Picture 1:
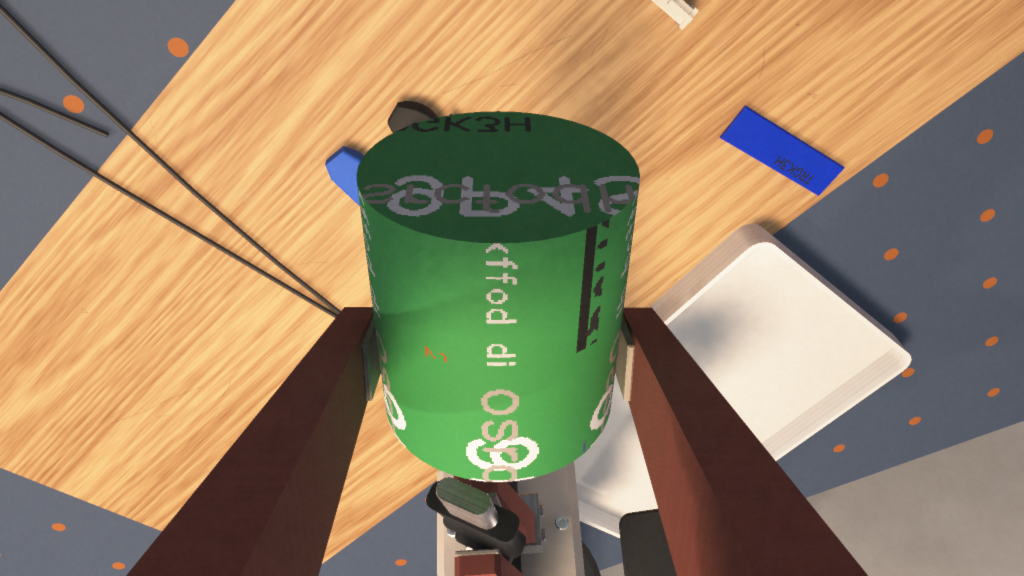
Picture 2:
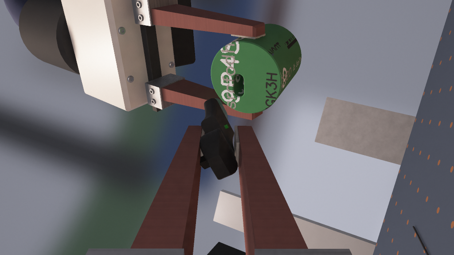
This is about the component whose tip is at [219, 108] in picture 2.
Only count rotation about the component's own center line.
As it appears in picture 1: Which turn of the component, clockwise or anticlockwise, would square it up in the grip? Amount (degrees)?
27° anticlockwise
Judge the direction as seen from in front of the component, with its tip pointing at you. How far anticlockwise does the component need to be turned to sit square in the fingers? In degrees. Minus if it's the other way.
27
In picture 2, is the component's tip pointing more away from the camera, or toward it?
away
